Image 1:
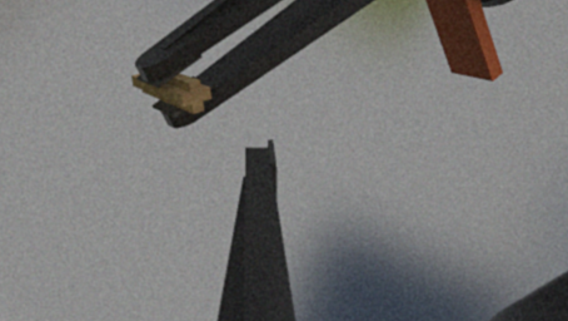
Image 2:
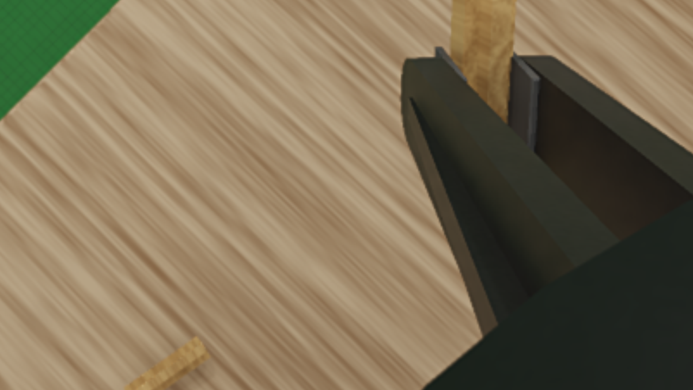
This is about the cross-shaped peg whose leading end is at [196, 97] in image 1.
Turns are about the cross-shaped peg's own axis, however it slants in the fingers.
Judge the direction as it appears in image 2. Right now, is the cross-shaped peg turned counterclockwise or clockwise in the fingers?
Counterclockwise
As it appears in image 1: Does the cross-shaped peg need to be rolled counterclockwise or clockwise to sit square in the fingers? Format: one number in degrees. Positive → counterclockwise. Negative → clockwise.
20
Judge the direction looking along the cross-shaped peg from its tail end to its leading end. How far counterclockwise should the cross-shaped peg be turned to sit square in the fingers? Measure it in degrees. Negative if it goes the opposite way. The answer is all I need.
-20
